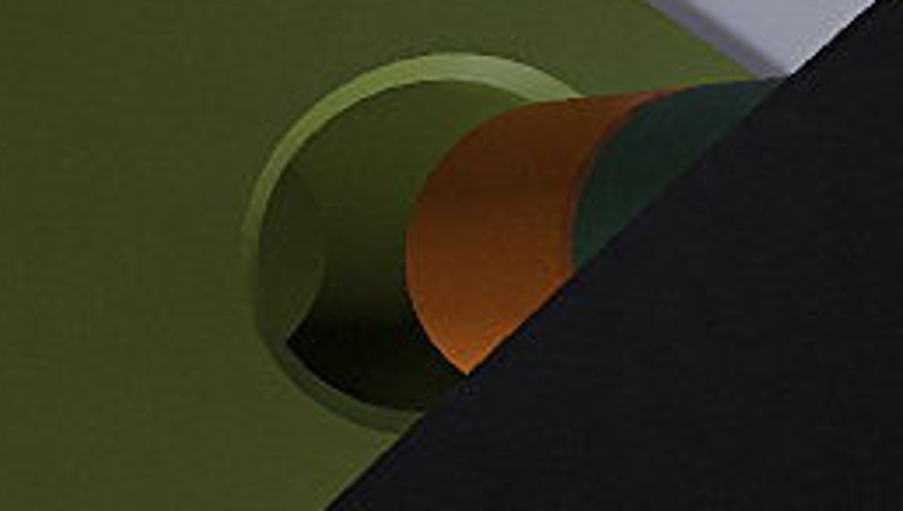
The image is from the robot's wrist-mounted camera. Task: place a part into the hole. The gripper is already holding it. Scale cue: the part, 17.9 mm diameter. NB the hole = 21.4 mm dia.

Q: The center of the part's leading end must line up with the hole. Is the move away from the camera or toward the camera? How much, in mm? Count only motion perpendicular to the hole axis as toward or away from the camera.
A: away, 1 mm

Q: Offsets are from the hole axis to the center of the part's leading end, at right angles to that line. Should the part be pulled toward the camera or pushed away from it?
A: pushed

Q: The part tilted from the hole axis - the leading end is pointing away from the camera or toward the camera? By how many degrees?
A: 0°

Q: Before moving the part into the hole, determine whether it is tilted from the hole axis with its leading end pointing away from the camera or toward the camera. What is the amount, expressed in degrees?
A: 0°
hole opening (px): (469, 242)
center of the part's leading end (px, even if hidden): (556, 247)
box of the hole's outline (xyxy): [275, 78, 626, 412]
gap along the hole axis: 10 mm
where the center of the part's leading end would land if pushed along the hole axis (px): (452, 251)
